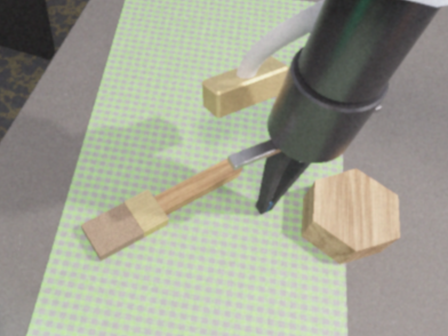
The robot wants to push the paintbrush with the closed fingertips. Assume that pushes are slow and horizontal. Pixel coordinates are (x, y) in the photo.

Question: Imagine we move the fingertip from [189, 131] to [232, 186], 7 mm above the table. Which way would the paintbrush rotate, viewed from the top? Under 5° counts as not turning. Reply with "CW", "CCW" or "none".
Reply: CW
